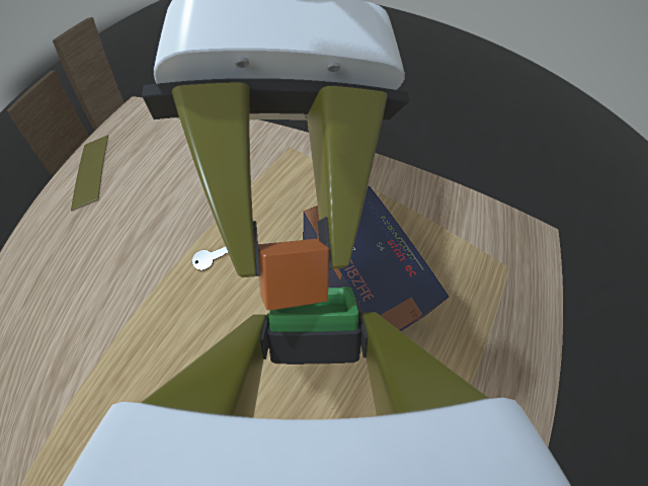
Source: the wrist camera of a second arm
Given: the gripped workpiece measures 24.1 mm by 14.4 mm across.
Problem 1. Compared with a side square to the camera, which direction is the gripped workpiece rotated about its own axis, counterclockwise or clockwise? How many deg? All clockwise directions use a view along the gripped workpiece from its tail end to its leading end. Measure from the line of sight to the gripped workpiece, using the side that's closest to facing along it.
15° counterclockwise

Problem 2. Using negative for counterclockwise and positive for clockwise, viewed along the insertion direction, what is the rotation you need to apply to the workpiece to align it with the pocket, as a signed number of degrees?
+20°

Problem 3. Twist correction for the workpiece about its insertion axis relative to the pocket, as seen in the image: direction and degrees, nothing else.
clockwise 20°

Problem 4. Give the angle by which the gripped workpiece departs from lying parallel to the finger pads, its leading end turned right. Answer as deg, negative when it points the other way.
0

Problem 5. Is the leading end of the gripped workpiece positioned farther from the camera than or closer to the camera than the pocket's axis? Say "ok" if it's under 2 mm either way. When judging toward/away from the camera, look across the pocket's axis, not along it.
closer

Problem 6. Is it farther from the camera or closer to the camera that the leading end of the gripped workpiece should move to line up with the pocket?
farther

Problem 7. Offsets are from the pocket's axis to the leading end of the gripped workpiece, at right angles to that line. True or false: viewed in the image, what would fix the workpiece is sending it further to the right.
True

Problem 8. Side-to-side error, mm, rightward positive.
-8 mm
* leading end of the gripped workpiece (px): (293, 297)
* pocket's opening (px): (313, 300)
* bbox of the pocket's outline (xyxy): [278, 290, 348, 311]
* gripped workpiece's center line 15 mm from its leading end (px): (292, 261)
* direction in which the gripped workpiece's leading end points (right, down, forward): [-0.01, 0.96, 0.28]
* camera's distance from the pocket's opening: 13.0 cm
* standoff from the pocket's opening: 6 mm
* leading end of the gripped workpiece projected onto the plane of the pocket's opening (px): (294, 312)
